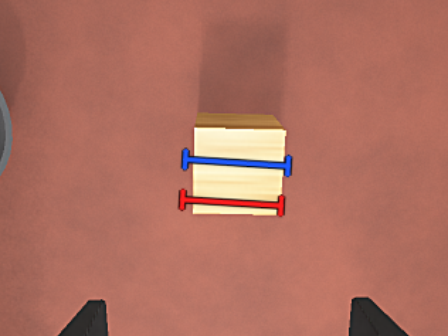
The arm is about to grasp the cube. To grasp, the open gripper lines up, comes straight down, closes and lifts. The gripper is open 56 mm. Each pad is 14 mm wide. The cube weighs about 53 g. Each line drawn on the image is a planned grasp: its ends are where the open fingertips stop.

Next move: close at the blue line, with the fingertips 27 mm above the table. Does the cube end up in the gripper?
Yes
